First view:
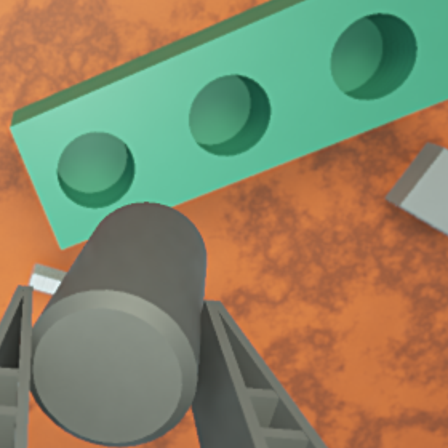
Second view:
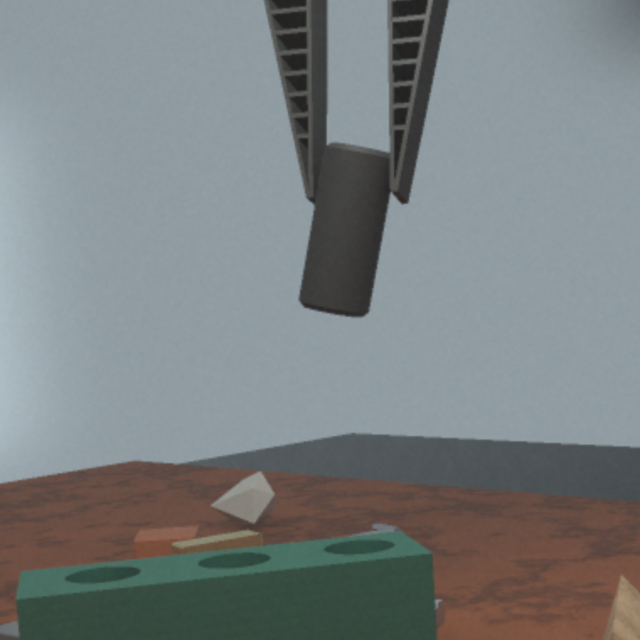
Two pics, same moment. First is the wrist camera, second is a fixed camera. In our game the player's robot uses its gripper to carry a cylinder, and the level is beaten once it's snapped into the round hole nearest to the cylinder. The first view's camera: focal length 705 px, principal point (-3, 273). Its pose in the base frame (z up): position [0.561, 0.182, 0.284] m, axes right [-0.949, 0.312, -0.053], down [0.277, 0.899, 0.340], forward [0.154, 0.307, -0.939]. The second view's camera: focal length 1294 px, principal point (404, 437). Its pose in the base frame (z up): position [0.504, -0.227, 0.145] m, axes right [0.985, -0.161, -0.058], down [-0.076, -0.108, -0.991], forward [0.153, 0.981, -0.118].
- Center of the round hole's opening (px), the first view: (95, 170)
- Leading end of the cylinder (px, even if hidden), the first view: (146, 256)
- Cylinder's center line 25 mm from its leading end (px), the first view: (132, 296)
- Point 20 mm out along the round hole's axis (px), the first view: (101, 184)
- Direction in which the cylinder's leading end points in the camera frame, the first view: [0.29, -0.32, 0.90]
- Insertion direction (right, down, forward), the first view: [0.05, -0.34, 0.94]
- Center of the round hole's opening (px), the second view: (359, 546)
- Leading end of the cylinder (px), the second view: (332, 311)
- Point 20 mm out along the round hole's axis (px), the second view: (355, 492)
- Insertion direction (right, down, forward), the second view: [0.06, 0.99, 0.12]
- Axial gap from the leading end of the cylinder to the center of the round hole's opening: 0.0856 m
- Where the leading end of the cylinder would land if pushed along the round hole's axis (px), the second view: (347, 546)
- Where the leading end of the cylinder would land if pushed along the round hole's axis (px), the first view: (109, 175)

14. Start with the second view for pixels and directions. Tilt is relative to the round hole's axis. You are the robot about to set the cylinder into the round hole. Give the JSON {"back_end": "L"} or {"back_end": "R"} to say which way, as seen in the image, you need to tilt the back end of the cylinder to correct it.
{"back_end": "L"}

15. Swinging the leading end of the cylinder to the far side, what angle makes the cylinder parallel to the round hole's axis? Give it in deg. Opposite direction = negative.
-3

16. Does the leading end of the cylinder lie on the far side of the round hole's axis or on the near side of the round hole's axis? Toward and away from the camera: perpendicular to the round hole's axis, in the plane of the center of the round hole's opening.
Far side

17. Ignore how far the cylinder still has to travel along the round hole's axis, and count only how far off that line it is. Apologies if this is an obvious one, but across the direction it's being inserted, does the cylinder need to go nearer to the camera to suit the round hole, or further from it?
nearer

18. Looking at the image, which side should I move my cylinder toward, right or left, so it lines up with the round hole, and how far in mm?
Right, 4.1 mm

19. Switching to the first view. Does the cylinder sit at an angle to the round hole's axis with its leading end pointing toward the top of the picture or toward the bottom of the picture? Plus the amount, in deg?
0°
